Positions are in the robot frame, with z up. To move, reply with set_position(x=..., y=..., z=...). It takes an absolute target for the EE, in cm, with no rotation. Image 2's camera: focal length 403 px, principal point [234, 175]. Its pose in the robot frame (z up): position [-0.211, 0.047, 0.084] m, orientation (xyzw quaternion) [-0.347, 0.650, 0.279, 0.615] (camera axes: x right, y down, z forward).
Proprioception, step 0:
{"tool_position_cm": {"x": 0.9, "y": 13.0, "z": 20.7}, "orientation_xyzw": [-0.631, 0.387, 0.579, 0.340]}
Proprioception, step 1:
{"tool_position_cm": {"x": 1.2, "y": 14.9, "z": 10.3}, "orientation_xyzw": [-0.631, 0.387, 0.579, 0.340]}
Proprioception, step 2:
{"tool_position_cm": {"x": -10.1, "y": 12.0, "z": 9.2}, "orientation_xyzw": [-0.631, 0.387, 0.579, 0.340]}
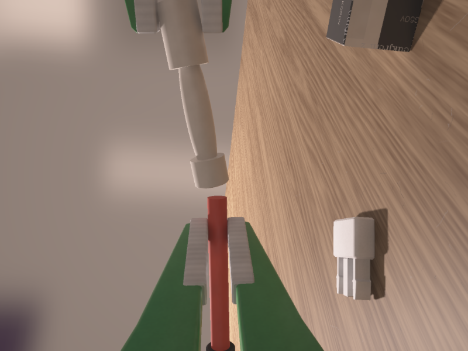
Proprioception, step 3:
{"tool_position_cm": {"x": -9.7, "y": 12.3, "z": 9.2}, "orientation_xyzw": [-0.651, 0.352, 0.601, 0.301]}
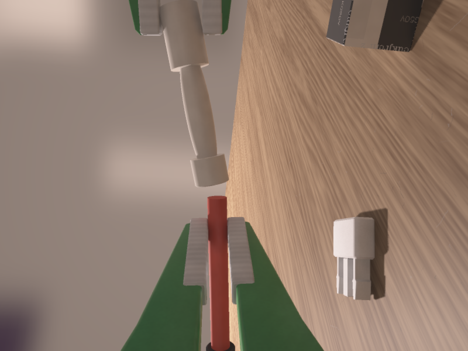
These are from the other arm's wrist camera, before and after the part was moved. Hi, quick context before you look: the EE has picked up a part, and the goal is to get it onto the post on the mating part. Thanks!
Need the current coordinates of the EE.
{"x": -9.7, "y": 12.3, "z": 9.2}
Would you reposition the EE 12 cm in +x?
set_position(x=2.3, y=12.3, z=9.2)
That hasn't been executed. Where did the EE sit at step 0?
{"x": 0.9, "y": 13.0, "z": 20.7}
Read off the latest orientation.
[-0.651, 0.352, 0.601, 0.301]
